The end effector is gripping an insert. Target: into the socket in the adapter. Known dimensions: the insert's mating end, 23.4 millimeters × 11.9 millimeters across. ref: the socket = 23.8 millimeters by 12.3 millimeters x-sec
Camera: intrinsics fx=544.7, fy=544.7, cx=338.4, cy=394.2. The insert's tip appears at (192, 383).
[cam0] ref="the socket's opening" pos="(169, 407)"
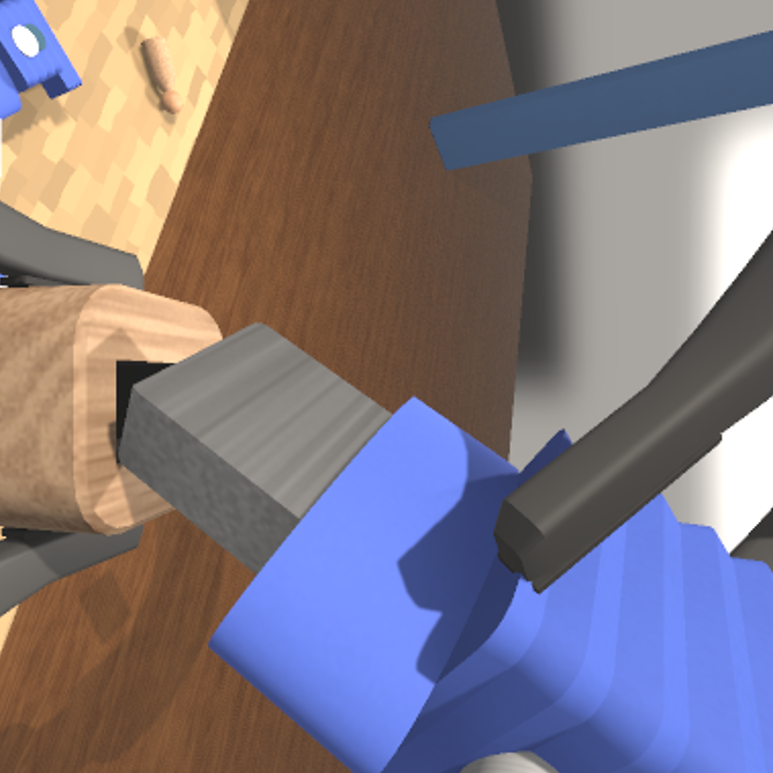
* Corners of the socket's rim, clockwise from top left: (116, 359), (208, 365), (208, 442), (116, 463)
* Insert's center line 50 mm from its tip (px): (527, 637)
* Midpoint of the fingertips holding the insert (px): (548, 675)
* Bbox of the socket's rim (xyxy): [116, 359, 208, 463]
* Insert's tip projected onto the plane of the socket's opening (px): (150, 382)
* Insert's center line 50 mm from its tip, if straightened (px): (615, 388)
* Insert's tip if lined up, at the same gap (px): (208, 408)
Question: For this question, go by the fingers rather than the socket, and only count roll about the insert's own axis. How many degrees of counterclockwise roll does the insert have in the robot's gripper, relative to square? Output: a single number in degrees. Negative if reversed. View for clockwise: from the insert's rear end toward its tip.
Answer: -28.6
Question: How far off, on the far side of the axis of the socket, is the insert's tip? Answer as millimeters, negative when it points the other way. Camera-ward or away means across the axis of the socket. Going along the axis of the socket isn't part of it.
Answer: -5
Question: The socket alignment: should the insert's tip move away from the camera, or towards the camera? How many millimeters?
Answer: Away, 5 mm
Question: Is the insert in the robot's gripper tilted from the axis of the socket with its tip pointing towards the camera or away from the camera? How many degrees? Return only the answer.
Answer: Towards, 0.6°
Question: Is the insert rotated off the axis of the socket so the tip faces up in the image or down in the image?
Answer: Up
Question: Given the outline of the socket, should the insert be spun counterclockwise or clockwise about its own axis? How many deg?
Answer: Clockwise, 28.3°
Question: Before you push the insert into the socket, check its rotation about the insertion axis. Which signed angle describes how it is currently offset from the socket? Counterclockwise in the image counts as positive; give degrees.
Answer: +28.3°
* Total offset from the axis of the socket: 6 mm
